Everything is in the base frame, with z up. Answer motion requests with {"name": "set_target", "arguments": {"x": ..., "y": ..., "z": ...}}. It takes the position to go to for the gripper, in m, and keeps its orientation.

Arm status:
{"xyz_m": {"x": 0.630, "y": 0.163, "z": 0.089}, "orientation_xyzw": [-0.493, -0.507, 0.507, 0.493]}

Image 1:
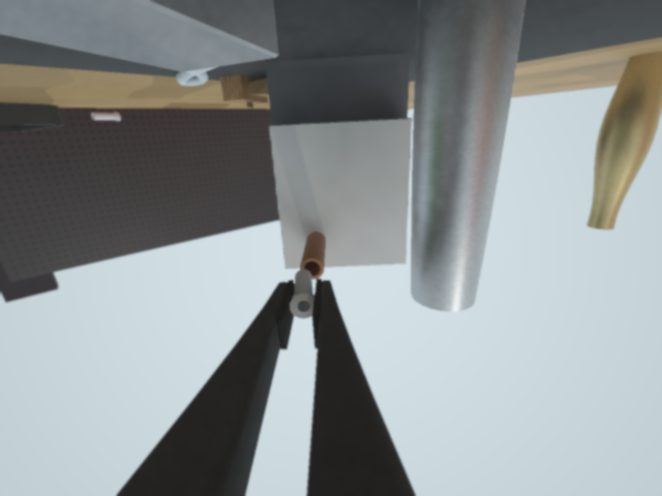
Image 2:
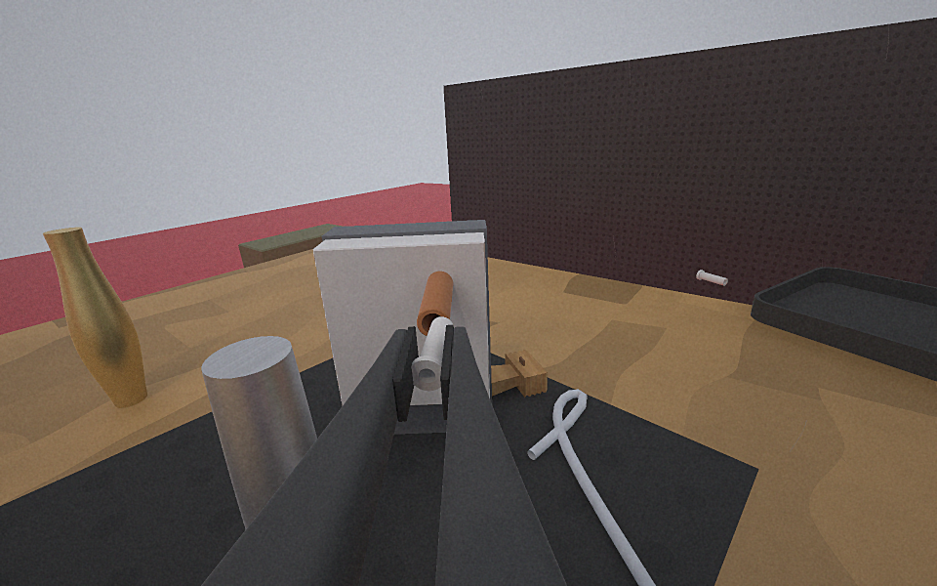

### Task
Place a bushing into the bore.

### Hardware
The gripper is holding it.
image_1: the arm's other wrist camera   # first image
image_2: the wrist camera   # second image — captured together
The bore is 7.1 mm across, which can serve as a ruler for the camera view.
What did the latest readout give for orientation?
[-0.493, -0.507, 0.507, 0.493]
